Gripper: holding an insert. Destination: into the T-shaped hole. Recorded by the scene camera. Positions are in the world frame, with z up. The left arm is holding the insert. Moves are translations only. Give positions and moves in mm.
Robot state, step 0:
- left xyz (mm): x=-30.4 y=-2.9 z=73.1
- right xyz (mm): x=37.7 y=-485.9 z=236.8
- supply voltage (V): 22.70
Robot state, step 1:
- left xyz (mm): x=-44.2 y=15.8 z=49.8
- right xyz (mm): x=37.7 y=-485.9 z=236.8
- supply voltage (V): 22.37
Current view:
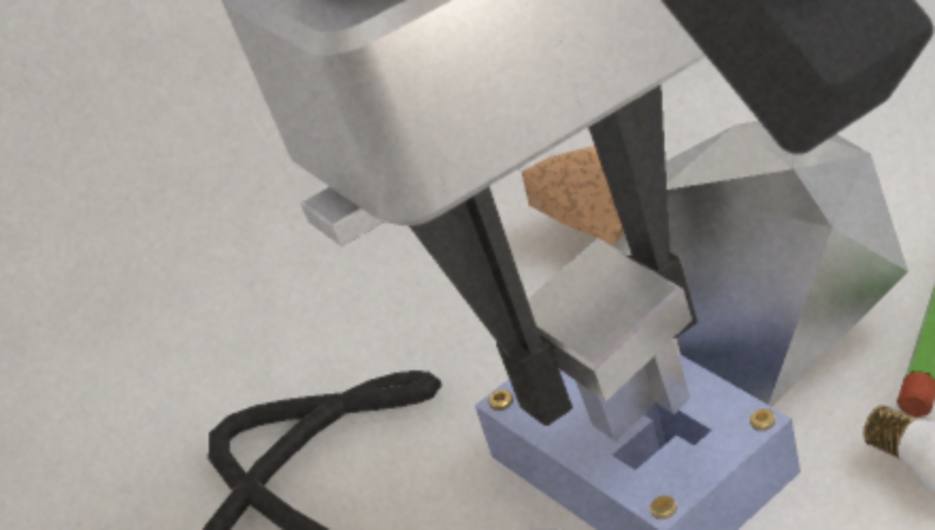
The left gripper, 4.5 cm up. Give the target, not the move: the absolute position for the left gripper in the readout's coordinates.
x=-44.2 y=15.8 z=94.8

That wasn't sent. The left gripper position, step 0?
x=-30.4 y=-2.9 z=73.1
